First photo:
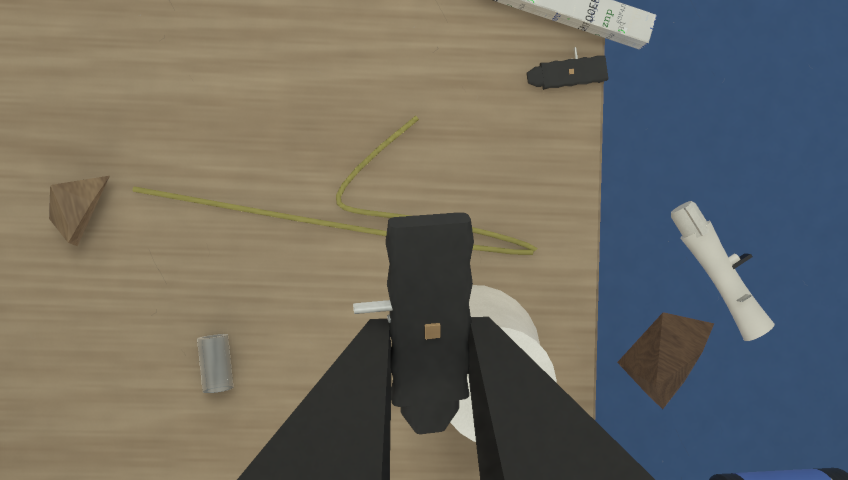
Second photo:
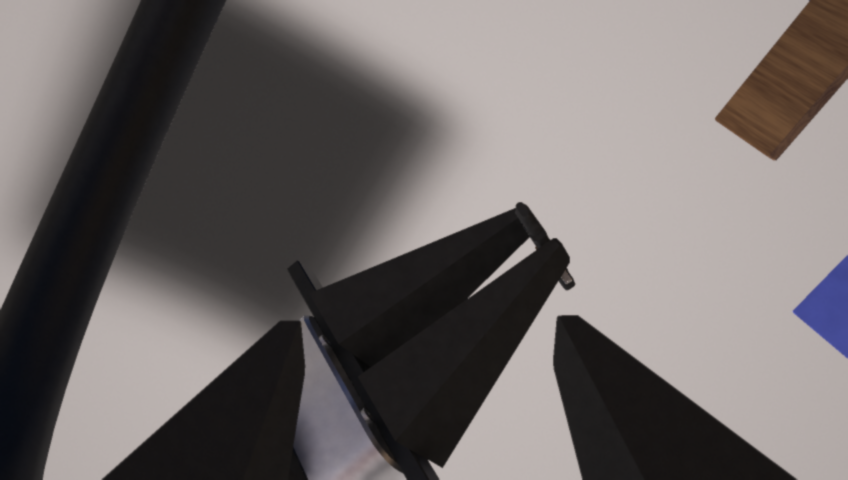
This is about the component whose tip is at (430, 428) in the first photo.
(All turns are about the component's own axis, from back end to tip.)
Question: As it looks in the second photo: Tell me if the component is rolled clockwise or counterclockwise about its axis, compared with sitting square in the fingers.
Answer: clockwise

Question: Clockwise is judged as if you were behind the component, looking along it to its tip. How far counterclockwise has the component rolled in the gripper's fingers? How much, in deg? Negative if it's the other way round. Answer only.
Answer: 8

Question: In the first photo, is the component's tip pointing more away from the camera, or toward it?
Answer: away
